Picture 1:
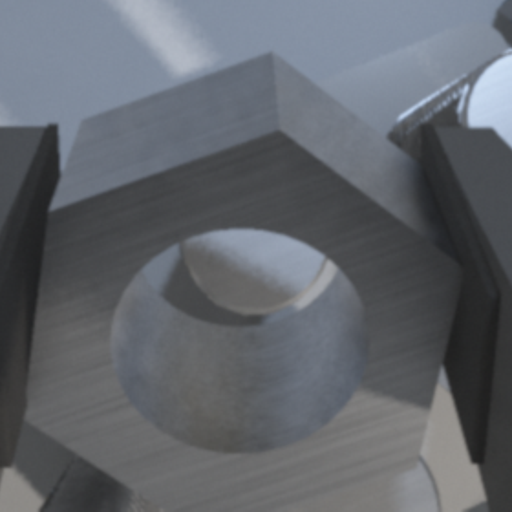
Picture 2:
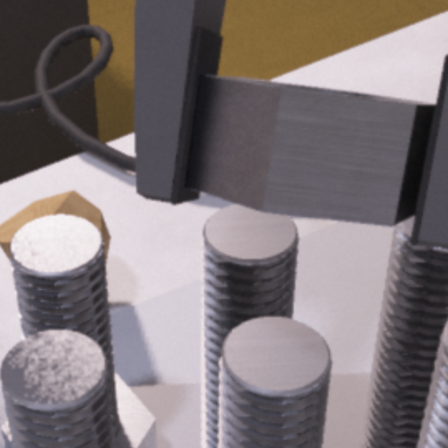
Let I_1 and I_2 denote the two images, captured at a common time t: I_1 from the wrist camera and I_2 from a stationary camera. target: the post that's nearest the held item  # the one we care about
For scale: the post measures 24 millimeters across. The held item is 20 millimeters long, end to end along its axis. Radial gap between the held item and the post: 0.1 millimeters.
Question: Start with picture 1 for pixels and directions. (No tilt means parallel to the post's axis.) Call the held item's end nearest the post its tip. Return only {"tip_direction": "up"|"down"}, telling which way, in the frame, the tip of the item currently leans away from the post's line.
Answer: {"tip_direction": "up"}
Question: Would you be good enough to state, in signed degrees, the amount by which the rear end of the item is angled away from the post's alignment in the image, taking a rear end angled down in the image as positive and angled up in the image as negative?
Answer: +30°
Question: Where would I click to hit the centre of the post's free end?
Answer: (256, 233)
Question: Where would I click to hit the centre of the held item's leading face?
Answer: (239, 233)
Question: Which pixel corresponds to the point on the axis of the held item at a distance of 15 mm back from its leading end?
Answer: (240, 311)
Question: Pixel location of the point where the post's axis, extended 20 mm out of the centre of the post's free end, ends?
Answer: (260, 234)
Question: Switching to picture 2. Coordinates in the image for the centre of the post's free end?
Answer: (276, 352)
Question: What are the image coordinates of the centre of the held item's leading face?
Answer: (301, 201)
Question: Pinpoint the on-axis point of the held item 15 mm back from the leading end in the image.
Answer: (315, 119)
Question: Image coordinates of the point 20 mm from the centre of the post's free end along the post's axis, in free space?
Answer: (280, 281)
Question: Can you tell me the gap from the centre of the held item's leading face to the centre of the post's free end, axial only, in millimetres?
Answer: 41
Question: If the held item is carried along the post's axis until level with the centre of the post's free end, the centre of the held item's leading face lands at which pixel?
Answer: (289, 355)
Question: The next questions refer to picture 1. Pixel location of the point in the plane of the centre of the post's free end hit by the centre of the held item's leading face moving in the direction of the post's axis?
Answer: (236, 231)
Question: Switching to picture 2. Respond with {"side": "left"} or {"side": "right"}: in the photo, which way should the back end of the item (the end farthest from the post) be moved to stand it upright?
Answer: {"side": "left"}
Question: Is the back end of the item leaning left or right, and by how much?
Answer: Right, 5°
